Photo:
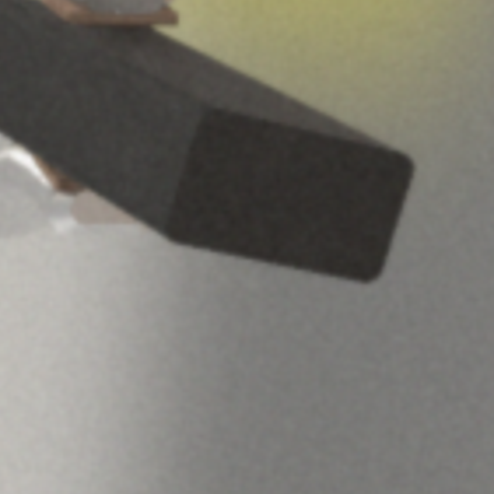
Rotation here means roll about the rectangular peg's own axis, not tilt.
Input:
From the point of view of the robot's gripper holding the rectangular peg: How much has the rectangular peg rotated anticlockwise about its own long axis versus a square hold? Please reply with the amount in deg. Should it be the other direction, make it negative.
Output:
15
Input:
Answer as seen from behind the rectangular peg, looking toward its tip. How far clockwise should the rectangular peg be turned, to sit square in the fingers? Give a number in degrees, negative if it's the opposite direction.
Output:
15
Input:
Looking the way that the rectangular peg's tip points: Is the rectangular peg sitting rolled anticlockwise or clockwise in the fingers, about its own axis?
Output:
Anticlockwise
